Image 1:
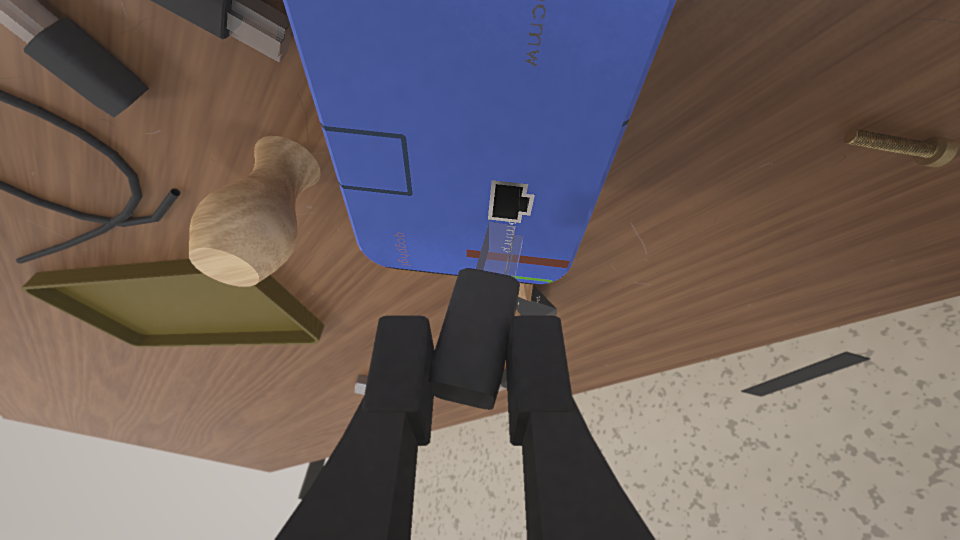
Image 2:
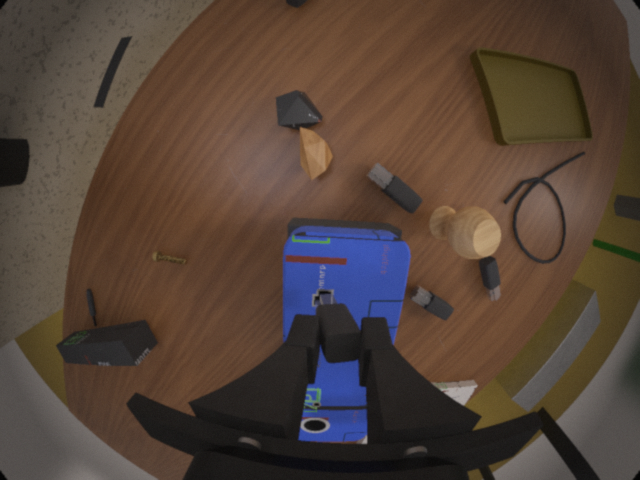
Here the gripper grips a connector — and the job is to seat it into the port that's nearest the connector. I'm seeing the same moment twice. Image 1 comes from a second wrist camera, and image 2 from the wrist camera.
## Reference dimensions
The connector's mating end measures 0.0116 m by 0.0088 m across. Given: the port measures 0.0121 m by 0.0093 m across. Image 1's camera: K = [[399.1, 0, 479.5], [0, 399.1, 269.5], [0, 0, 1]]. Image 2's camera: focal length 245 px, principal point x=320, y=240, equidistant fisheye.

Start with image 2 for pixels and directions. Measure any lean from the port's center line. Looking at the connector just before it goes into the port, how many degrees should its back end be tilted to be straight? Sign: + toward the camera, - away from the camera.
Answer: -4°
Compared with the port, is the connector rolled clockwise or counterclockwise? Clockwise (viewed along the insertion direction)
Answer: counterclockwise
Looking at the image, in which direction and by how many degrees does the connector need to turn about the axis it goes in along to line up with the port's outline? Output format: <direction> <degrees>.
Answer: clockwise 3
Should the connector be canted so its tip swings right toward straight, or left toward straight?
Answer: Right
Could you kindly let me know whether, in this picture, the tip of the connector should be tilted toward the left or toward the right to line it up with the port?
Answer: The tip should be tilted toward the right.
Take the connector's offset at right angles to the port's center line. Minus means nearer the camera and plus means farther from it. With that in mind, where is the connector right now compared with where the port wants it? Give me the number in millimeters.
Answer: -2.8 mm
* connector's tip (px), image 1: x=501, y=237
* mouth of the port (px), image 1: x=506, y=202
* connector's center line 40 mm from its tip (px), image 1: x=463, y=388
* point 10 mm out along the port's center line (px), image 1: x=504, y=230
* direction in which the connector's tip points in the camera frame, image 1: [0.23, -0.82, 0.52]
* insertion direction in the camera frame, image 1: [0.10, -0.80, 0.59]
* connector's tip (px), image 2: x=326, y=304
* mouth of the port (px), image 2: x=324, y=300
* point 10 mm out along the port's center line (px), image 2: x=324, y=309
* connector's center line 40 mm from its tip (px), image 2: x=342, y=346
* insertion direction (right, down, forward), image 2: [0.00, -0.21, 0.98]
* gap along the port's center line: 9.8 mm
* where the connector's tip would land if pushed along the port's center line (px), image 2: x=325, y=296
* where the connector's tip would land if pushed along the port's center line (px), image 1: x=504, y=210
